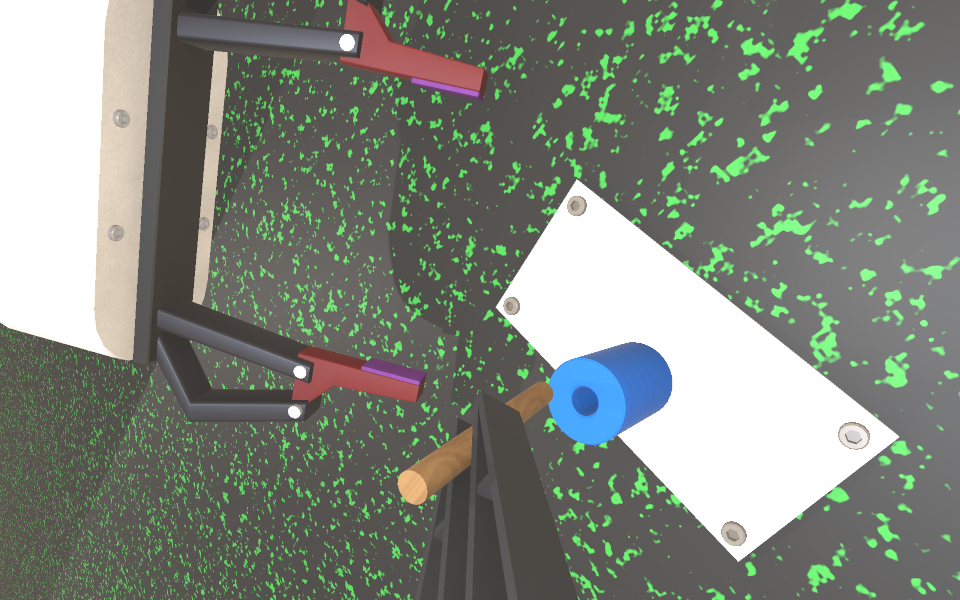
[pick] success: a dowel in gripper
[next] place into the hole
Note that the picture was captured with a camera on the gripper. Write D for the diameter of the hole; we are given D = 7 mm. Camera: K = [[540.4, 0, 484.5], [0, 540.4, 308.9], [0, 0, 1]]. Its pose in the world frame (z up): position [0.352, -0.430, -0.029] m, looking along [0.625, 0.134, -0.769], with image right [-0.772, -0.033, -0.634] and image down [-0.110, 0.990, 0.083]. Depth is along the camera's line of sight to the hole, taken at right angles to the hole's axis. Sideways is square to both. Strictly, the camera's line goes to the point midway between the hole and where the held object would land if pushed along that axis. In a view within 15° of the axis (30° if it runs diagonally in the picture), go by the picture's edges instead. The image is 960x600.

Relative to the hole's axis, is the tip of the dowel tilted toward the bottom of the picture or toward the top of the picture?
Up

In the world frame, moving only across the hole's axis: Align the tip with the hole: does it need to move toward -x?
Yes

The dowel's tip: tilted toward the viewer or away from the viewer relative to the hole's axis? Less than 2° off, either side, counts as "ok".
Away

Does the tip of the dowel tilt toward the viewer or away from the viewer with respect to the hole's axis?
Away

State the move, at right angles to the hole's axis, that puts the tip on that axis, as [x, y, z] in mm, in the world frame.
[-8.6, 1.2, 0.0]

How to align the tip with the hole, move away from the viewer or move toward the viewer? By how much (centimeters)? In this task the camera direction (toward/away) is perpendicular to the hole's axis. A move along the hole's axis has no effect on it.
Toward, 0.68 cm

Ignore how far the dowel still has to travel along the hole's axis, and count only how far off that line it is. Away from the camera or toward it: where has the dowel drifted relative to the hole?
Away from it

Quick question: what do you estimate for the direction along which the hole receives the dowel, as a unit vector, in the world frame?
[0.00, 0.00, -1.00]

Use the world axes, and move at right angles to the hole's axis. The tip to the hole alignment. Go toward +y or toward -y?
+y

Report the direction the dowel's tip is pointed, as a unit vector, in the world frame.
[0.19, -0.04, -0.98]

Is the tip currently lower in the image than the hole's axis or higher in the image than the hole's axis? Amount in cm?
Higher, 0.54 cm

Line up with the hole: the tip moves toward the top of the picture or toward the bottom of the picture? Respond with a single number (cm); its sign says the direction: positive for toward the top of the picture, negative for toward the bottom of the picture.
-0.54

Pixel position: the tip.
[542, 392]

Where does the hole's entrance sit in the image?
[583, 401]

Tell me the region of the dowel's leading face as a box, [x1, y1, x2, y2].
[531, 381, 553, 403]

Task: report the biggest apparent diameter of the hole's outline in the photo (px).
31 px

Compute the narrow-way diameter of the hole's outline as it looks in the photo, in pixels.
25 px

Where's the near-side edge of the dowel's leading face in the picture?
[552, 388]

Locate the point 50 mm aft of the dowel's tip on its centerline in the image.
[420, 481]

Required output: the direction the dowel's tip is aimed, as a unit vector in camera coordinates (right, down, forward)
[0.47, -0.14, 0.87]

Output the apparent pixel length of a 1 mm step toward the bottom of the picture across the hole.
4.4

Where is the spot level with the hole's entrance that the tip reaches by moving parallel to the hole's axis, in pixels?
[552, 389]

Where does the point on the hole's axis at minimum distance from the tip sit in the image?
[574, 405]

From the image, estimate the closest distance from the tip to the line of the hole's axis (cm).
0.87 cm
